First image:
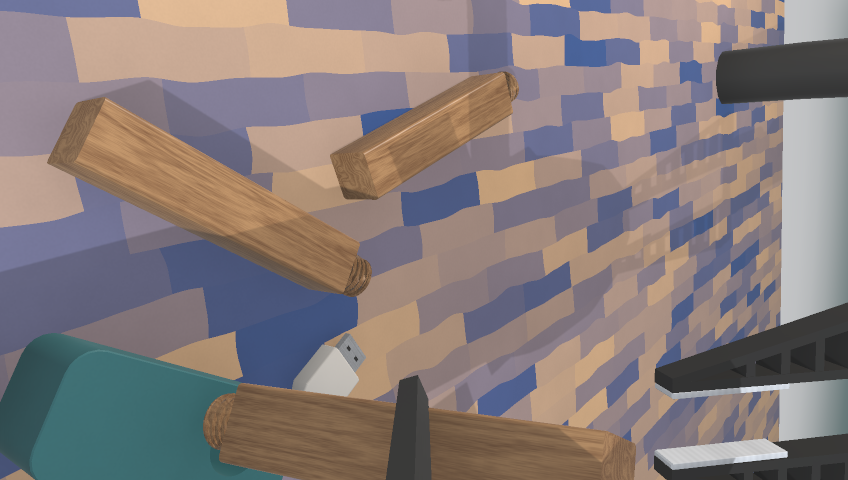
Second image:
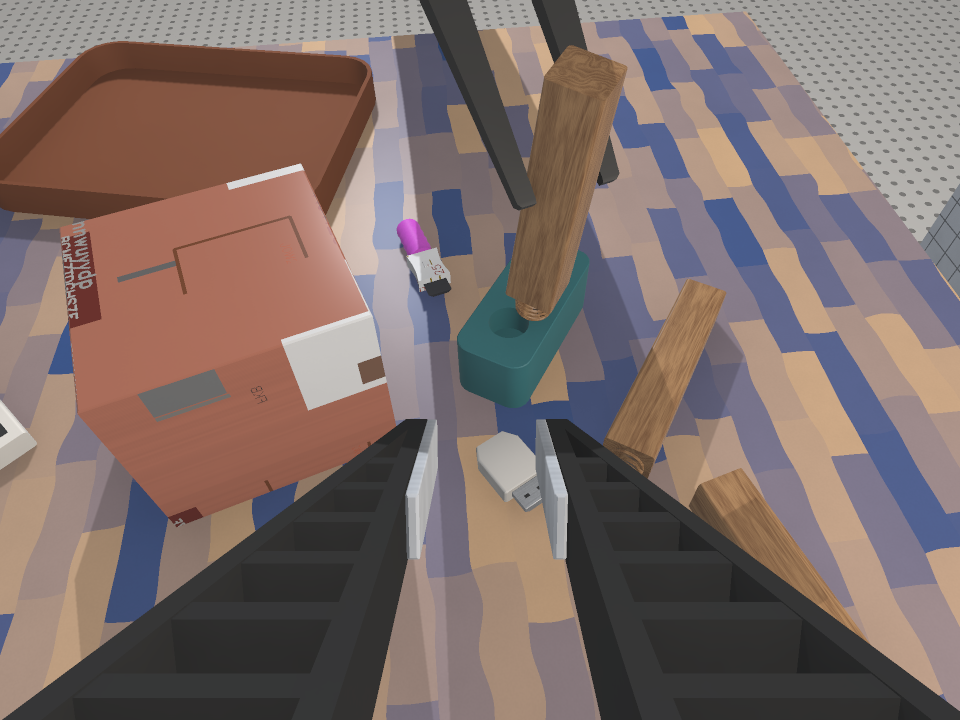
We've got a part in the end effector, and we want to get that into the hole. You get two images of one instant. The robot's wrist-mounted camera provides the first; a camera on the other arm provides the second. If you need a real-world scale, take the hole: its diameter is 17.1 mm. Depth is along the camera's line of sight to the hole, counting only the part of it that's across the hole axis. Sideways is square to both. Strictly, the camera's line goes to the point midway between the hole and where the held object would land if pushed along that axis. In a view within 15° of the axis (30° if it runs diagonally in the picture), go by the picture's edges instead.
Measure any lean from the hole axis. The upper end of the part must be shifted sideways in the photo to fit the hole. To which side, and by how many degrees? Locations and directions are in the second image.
Left, 5°

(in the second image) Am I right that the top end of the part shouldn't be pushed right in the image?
Yes

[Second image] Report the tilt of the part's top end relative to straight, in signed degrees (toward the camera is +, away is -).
+6°

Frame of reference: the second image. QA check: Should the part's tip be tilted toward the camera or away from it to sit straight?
The tip should be tilted 6° toward the camera.

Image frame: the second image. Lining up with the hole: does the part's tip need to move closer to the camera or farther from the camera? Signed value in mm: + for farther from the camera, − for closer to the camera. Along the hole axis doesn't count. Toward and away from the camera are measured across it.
-6.0

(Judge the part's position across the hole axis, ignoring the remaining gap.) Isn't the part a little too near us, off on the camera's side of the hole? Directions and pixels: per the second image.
No

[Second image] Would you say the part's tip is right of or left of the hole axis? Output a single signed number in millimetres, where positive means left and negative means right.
-10.0

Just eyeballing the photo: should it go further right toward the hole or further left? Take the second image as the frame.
It should go further left.
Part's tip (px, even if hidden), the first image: (225, 421)
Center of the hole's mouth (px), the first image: (236, 446)
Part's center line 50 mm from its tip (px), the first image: (361, 445)
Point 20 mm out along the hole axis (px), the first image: (278, 465)
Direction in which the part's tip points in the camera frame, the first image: [-0.82, 0.04, 0.57]
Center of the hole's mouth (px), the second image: (508, 322)
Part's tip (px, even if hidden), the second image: (533, 306)
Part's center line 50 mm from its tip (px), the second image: (552, 223)
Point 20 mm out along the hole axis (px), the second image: (509, 289)
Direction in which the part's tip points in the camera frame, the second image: [-0.08, 0.52, 0.85]
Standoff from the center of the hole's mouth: 3.8 mm
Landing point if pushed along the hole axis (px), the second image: (532, 312)
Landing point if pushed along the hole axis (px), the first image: (217, 418)
